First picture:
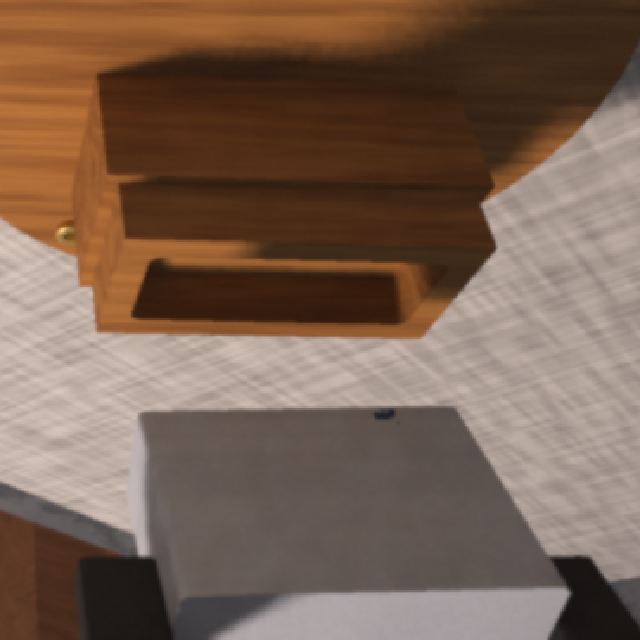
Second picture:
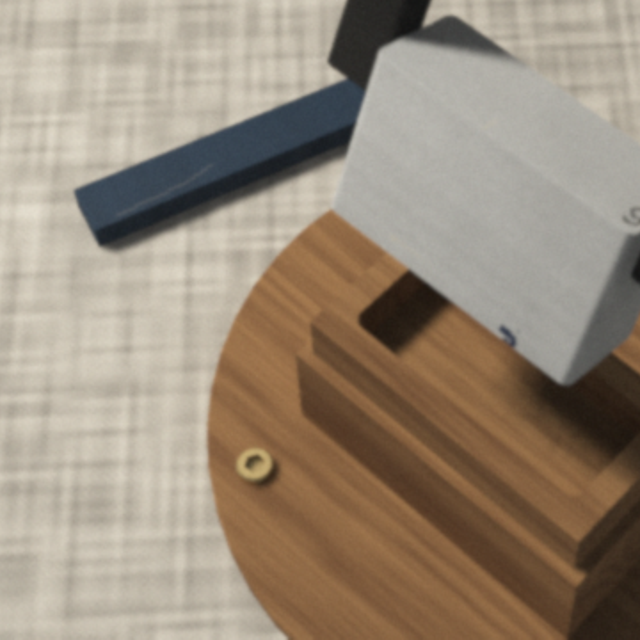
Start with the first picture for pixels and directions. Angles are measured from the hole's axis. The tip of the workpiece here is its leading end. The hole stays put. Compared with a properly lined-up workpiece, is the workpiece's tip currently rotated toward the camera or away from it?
The tip is rotated 20° away from the camera.
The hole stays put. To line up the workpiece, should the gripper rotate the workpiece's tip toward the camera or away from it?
Rotate the tip 20° toward the camera.
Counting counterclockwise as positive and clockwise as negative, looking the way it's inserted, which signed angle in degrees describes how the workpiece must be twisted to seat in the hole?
-2°
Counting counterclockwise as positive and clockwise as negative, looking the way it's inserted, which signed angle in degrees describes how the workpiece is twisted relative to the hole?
2°
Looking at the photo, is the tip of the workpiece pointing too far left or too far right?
It's pointing too far left.
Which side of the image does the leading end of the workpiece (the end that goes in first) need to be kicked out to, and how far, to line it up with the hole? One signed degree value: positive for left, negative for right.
-8°
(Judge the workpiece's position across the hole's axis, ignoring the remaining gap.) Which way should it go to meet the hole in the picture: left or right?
Right
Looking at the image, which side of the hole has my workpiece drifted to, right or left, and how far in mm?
Left, 4.4 mm
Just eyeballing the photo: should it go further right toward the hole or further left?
It should go further right.
